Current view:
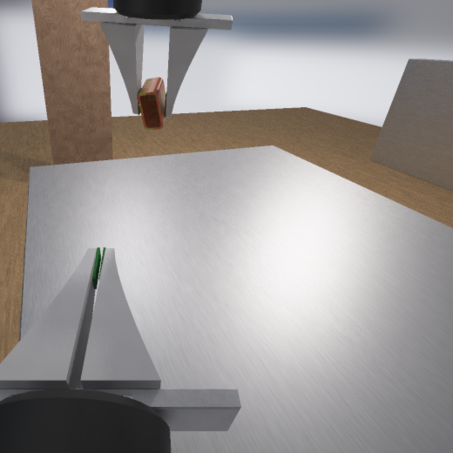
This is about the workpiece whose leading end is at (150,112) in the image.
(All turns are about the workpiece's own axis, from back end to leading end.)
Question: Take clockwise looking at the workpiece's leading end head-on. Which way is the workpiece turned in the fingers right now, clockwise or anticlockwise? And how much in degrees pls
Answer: 12.7° anticlockwise

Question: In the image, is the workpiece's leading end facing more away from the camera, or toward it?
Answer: toward

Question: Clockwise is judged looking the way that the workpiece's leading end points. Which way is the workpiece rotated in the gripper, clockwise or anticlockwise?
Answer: clockwise
